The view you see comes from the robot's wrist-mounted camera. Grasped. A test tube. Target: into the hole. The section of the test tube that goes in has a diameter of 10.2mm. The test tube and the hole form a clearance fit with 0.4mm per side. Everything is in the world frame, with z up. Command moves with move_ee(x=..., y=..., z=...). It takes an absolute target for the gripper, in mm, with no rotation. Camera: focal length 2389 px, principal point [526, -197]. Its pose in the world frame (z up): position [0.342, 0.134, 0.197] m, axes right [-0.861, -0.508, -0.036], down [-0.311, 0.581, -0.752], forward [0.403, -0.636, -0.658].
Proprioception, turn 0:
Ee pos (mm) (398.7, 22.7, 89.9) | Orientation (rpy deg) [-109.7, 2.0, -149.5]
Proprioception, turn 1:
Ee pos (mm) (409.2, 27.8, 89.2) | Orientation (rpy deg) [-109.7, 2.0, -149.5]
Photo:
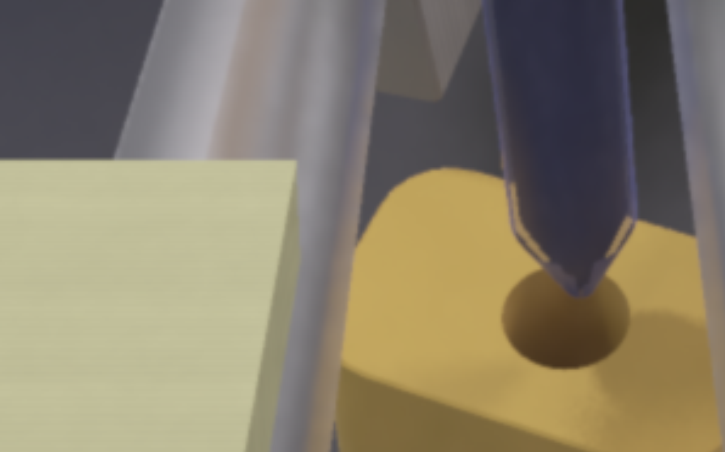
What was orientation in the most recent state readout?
[-109.7, 2.0, -149.5]
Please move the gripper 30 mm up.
move_ee(x=409.2, y=27.8, z=119.2)
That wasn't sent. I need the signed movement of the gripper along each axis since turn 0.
(10.5, 5.1, -0.7)
